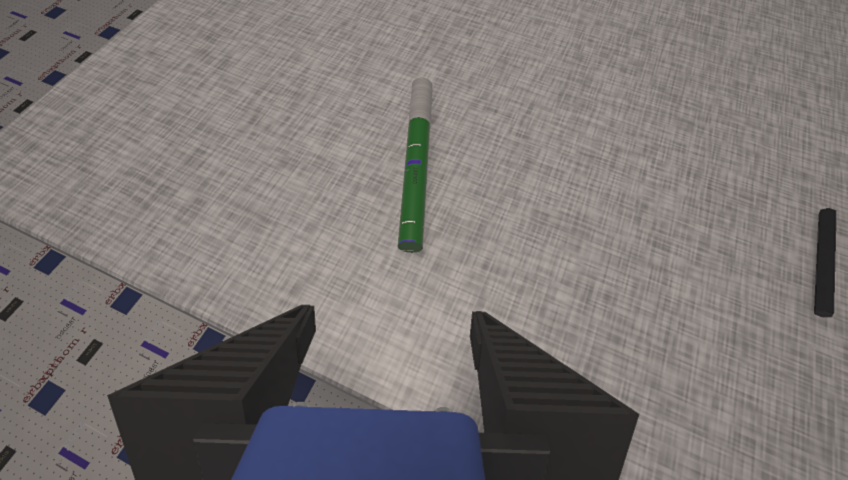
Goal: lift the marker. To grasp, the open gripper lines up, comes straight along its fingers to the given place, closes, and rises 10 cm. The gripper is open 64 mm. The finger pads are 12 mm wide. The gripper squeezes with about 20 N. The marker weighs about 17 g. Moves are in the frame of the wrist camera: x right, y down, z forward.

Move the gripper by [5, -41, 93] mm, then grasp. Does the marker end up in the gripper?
Yes
